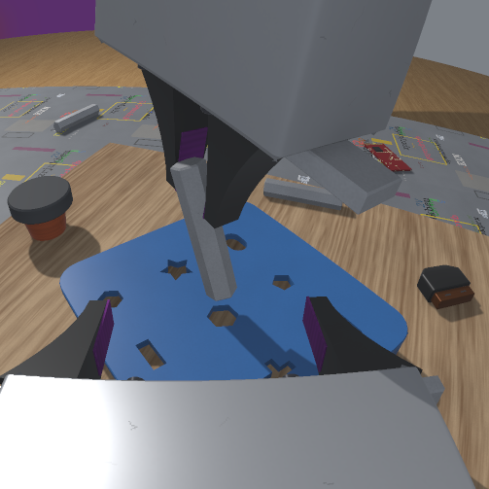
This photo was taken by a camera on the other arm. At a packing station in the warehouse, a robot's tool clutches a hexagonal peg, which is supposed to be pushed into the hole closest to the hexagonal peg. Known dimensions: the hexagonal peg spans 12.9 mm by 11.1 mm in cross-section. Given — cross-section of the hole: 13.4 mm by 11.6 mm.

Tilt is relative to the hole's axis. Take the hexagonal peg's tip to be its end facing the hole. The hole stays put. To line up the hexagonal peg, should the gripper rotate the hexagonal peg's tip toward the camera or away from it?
Rotate the tip 10° away from the camera.
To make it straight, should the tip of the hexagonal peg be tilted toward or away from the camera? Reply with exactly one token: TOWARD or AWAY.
AWAY
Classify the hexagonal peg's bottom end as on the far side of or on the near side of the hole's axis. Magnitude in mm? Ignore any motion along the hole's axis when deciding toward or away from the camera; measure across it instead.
3.7 mm to the far side
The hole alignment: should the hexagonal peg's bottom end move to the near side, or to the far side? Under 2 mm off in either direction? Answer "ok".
Near side
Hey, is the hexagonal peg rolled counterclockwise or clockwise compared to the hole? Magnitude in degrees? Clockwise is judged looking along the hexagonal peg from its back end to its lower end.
1° counterclockwise
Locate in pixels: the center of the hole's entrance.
[222, 315]
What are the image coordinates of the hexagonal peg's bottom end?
[222, 292]
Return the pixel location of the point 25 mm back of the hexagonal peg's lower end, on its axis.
[208, 239]
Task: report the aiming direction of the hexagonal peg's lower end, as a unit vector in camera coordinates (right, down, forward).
[0.24, 0.85, 0.47]
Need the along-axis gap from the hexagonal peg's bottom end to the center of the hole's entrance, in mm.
9.9
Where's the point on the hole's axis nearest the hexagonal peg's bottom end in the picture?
[223, 299]
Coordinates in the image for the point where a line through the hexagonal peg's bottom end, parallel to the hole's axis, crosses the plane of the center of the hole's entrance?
[221, 308]
